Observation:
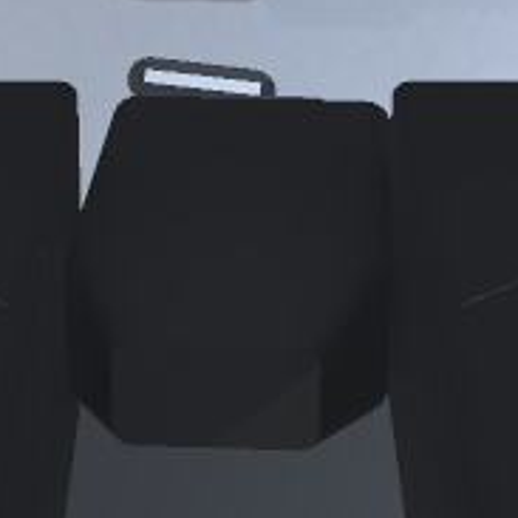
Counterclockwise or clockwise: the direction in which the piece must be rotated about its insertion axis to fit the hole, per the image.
clockwise
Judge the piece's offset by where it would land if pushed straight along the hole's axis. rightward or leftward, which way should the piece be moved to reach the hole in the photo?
leftward
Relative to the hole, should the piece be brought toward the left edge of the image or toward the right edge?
It should be brought toward the left edge.
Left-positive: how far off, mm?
-3 mm
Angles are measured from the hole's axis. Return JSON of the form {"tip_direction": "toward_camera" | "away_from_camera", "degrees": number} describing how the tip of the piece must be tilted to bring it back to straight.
{"tip_direction": "away_from_camera", "degrees": 4}
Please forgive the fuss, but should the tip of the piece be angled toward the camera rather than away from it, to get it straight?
No
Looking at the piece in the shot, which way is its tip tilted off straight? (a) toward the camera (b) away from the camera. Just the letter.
a
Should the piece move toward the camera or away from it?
away
